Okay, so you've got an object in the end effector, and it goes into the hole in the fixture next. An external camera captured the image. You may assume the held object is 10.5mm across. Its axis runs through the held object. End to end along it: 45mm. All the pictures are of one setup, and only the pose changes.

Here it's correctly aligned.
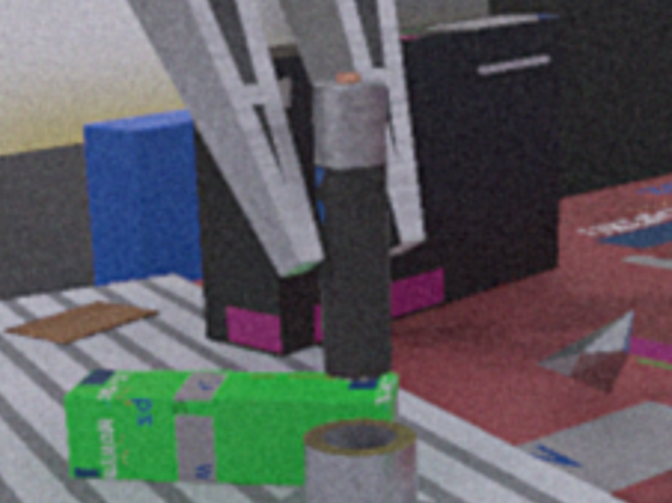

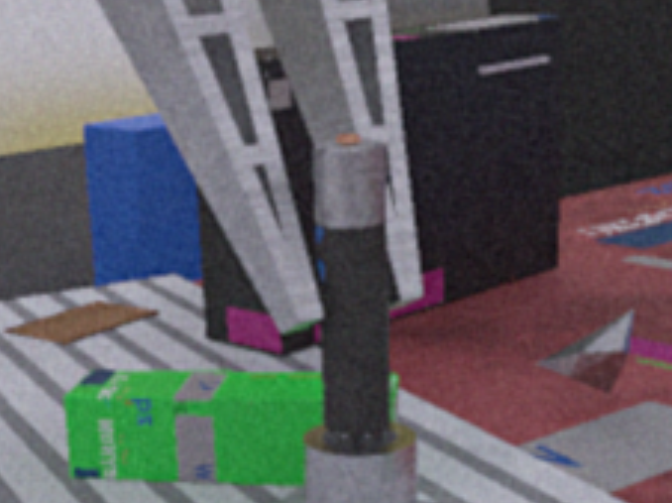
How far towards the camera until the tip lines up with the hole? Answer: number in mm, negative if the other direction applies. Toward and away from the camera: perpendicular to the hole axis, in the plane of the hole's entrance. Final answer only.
0.1
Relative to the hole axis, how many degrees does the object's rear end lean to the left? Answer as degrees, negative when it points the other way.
0
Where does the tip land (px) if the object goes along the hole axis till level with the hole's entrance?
(357, 436)
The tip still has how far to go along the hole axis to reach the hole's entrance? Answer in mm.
1.8 mm

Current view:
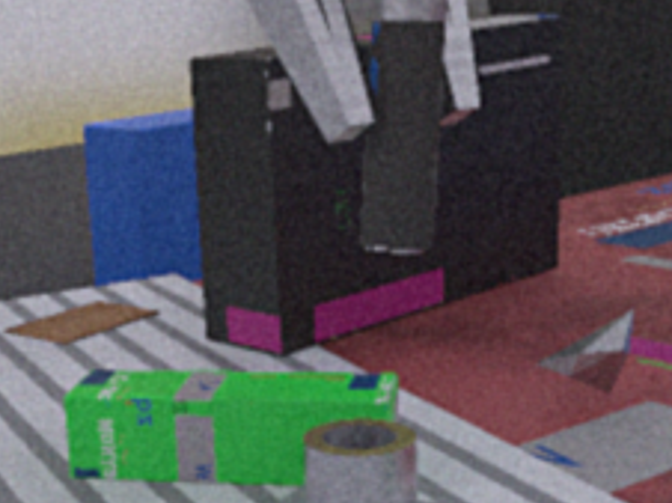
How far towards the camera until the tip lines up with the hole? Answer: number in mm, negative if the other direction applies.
-3.3
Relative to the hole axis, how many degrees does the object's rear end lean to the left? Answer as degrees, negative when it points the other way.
-5
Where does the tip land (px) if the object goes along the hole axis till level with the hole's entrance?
(399, 443)
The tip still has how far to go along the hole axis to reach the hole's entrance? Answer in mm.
30.6 mm

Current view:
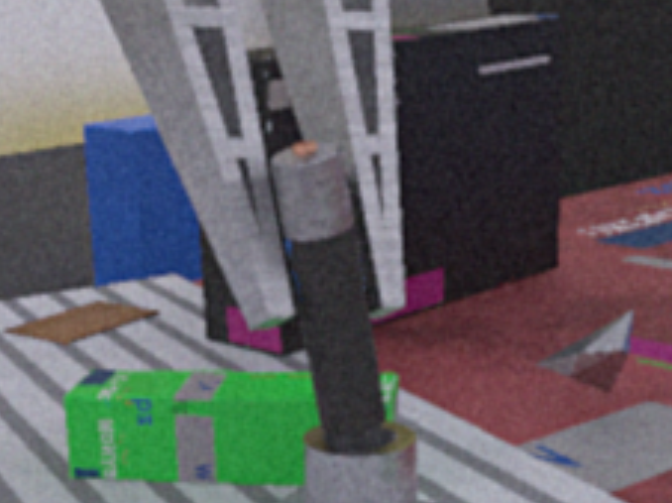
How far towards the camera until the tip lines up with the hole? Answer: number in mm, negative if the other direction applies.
1.3
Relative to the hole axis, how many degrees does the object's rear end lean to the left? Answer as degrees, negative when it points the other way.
7
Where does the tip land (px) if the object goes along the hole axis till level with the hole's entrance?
(353, 434)
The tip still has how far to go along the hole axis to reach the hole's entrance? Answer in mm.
2.0 mm

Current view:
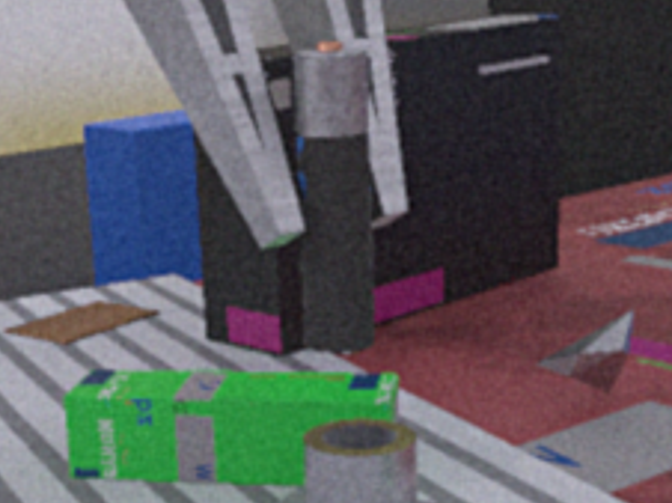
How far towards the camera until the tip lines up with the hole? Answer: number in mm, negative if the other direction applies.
-1.8
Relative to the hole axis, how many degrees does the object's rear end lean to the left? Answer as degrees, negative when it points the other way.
0
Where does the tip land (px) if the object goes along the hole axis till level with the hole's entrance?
(343, 441)
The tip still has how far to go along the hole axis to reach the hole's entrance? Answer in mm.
15.4 mm

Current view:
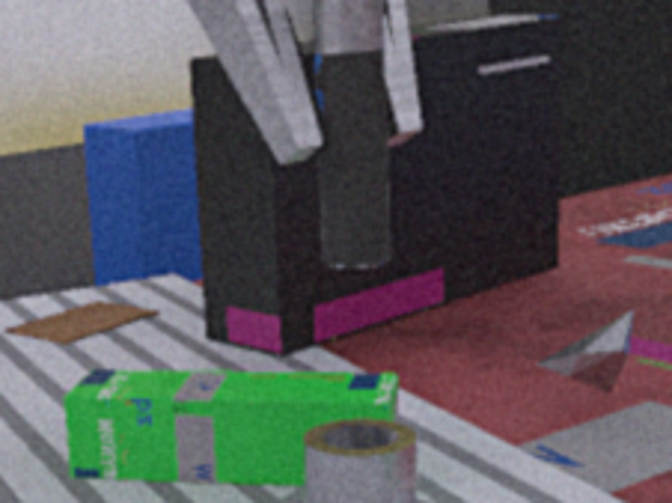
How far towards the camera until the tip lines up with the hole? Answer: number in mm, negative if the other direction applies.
7.6
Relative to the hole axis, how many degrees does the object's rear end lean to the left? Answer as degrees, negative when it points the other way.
0
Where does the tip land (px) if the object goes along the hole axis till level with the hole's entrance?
(361, 421)
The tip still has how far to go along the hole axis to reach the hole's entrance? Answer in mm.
26.3 mm

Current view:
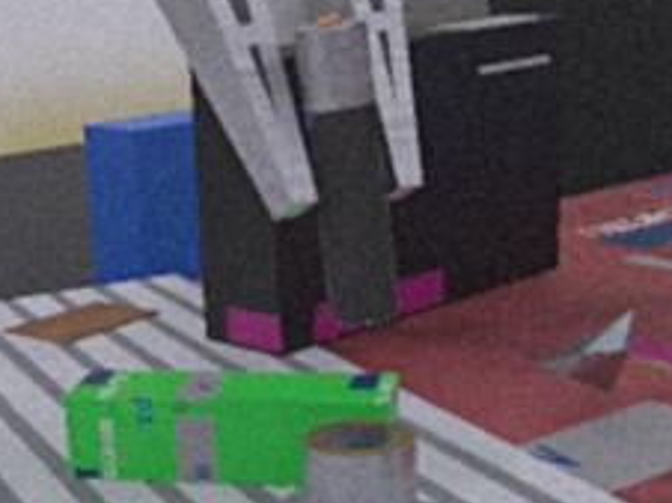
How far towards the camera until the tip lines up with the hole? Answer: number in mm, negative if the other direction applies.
1.0
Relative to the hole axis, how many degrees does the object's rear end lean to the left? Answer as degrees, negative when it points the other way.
5
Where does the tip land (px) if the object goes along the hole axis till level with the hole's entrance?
(369, 434)
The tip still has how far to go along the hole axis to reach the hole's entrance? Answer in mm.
19.3 mm
